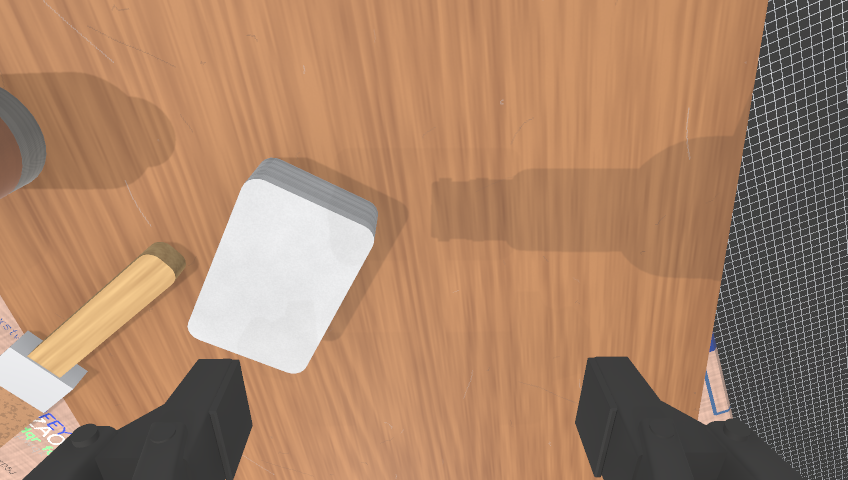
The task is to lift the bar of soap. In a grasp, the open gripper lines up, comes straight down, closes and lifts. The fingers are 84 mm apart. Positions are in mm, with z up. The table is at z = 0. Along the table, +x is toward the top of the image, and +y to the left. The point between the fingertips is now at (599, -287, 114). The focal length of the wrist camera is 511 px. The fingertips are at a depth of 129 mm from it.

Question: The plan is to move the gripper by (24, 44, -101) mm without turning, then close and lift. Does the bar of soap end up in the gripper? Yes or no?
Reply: No

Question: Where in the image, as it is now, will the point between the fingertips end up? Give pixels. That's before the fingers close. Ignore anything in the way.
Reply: (304, 167)

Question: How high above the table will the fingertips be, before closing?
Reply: 13 mm
